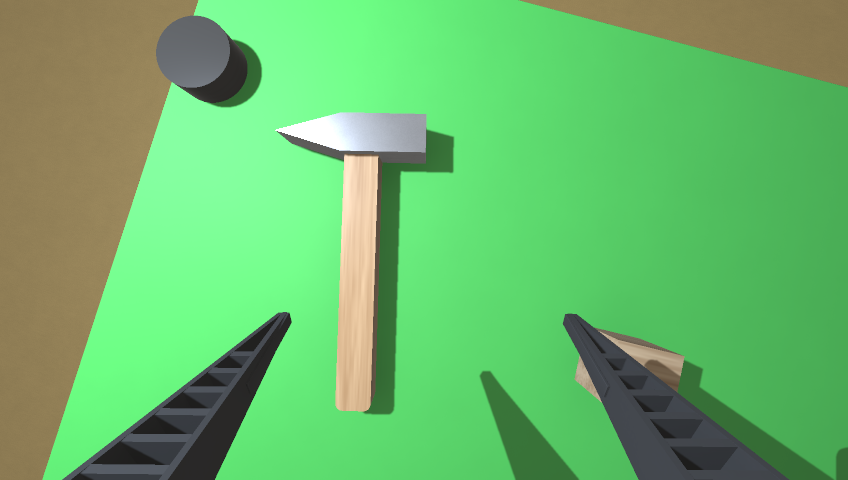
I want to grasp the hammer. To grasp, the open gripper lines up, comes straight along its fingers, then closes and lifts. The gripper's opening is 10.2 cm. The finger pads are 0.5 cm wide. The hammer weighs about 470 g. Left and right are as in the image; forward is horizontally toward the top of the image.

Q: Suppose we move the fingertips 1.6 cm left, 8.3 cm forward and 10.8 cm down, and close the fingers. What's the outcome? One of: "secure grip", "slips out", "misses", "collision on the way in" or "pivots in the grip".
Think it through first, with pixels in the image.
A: Open fingertips: (335, 173) and (475, 173)
Their height above the table: 0.7 cm
Way in: clear.
The fingers overlap it by 1.6 cm from their tips.
Width at the pads: 2.8 cm
Once gripped, the pads press on it about 15° from head-on.
Weight: about 470 g
Center of mass: (367, 153)
That's more twist than the pads can resist.
Answer: pivots in the grip

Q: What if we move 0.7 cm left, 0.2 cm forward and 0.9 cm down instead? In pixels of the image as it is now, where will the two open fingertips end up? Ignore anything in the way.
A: (284, 307) and (537, 308)

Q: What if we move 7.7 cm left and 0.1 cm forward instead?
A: (86, 313) and (356, 315)

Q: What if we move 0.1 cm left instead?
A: (288, 317) and (561, 318)

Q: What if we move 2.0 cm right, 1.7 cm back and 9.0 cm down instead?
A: (379, 316) and (535, 317)
